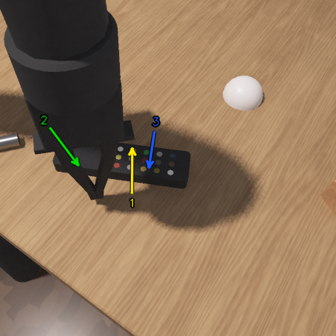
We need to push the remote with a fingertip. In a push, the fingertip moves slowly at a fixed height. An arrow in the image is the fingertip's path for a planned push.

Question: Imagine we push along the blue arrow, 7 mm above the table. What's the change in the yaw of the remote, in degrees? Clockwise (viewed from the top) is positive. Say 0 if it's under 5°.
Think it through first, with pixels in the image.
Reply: The push goes from [154, 132] to [149, 167].
In the image, it goes mostly down.
The center of mass is at [122, 161].
The push's line passes right of the center of mass.
Pushing down, right of the center of mass, turns it clockwise.
Answer: 19
